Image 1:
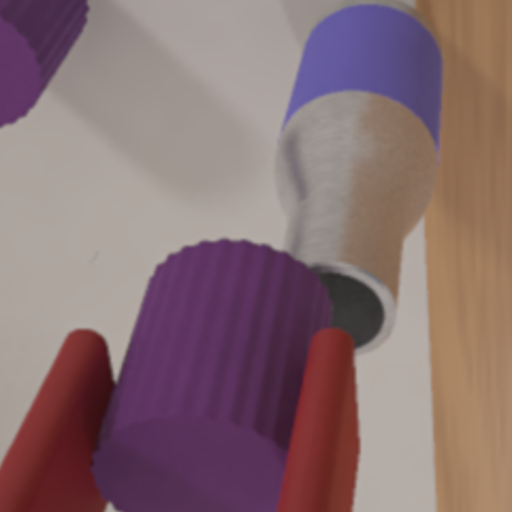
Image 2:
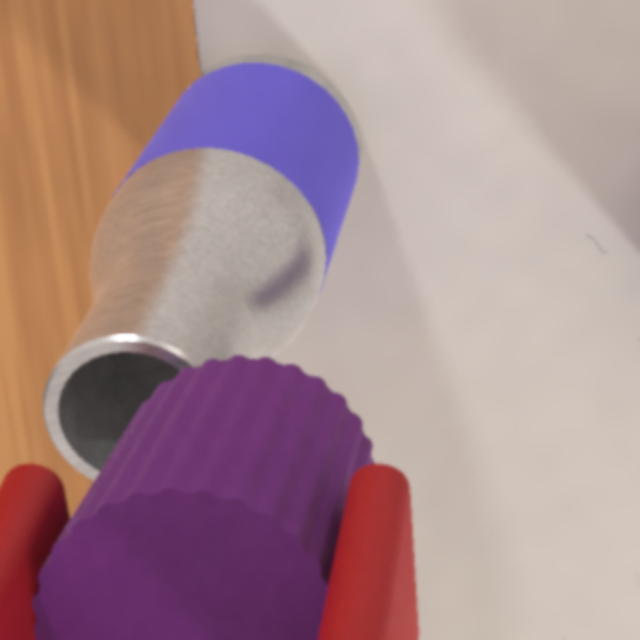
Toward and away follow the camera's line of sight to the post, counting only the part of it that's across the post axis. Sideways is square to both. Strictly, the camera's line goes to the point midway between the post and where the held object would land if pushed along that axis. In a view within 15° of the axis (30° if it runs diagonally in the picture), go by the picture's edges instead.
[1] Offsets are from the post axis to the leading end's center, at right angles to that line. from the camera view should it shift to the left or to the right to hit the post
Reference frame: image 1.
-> to the right
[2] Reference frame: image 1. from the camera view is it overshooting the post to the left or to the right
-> to the left
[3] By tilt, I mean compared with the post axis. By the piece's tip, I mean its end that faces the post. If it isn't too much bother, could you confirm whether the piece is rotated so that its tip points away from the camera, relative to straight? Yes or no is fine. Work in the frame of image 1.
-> No
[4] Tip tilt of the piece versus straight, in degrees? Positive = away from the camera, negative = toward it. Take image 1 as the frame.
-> -6.3°
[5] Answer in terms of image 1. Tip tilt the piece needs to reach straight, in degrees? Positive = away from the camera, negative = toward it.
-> +6.3°
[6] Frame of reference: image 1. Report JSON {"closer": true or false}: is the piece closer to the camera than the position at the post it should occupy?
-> {"closer": true}
